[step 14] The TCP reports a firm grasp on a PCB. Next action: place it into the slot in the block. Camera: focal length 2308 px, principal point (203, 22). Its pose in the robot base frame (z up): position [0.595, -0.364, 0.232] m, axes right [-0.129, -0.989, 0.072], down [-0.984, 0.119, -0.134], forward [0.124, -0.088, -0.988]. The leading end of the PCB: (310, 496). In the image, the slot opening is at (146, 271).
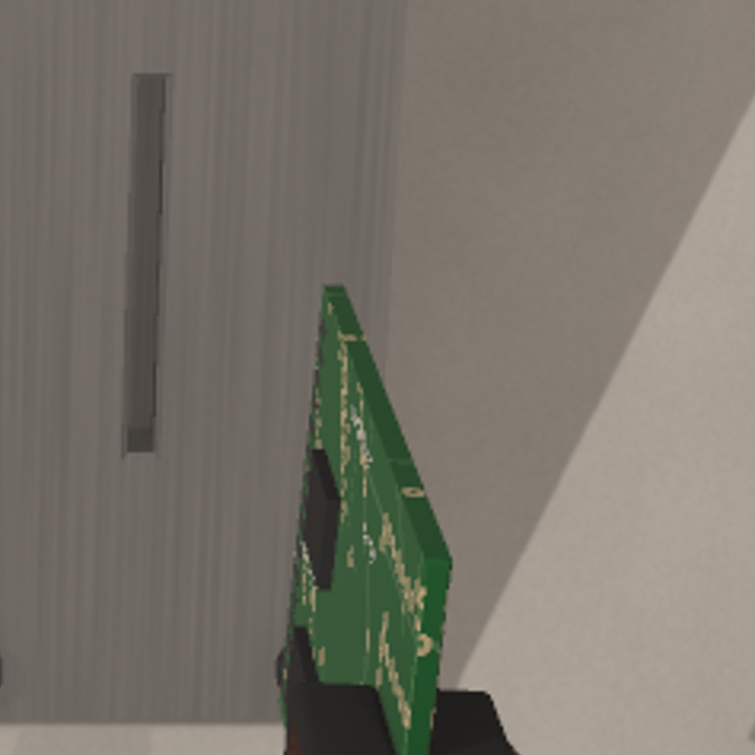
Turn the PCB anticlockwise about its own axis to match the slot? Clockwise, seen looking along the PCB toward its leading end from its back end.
Yes

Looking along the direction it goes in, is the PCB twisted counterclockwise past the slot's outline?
No.

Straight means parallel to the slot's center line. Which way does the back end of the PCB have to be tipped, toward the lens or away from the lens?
Away from the lens

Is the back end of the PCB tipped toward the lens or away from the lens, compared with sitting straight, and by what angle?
Toward the lens, 3°

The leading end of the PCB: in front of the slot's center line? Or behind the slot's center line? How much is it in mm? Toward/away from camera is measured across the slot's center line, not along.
9.9 mm behind

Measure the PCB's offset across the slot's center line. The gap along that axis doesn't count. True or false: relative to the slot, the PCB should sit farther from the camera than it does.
False

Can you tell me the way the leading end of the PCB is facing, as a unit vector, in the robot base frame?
[0.33, -0.05, -0.94]

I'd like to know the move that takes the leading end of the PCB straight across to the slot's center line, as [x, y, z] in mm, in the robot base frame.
[8.6, 10.9, 2.9]

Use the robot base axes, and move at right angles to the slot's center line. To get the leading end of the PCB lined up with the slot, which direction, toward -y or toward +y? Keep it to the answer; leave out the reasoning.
+y

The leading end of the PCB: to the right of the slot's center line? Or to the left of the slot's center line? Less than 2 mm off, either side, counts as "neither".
Right

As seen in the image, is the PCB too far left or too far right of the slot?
Too far right

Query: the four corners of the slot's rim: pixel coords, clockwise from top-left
(138, 79), (166, 79), (154, 456), (127, 455)

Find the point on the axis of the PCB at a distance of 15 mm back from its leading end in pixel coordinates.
(333, 579)

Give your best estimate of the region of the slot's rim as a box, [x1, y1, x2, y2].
[127, 79, 166, 456]

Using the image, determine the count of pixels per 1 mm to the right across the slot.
11.2

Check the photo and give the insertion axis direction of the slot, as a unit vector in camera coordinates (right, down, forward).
[-0.06, -0.26, 0.96]

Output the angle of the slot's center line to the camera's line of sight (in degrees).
21

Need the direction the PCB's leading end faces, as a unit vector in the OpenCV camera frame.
[-0.06, -0.20, 0.98]

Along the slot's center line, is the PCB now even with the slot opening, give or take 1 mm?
No

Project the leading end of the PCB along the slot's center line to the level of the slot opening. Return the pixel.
(276, 352)

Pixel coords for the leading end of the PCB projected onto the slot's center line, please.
(161, 405)
